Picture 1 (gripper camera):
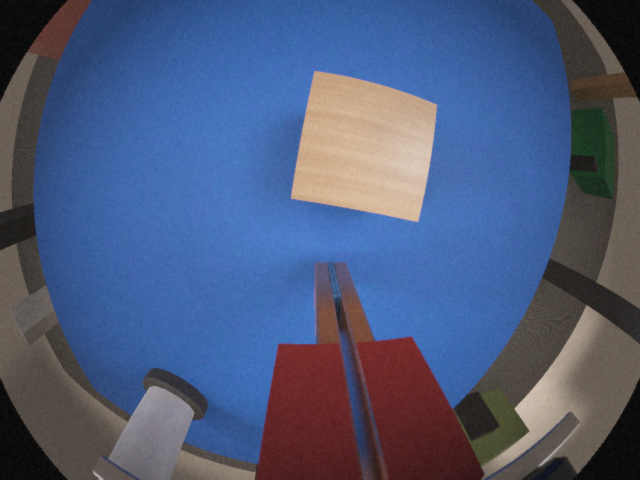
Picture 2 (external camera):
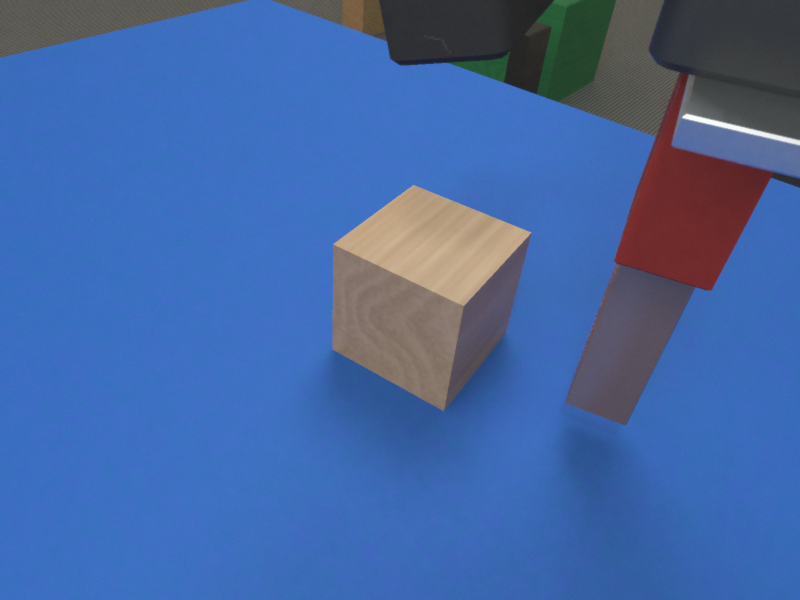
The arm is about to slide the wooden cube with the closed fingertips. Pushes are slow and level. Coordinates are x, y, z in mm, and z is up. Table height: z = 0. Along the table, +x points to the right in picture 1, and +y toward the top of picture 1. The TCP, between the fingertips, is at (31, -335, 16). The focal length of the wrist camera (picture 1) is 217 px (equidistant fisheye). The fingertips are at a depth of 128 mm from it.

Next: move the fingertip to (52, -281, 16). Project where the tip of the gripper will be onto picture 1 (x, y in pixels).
(370, 186)

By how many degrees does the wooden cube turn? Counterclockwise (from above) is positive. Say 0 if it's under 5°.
17

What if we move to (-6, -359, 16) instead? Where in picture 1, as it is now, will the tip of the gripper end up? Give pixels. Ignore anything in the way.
(273, 310)

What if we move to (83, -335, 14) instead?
(409, 273)

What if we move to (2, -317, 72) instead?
(257, 300)
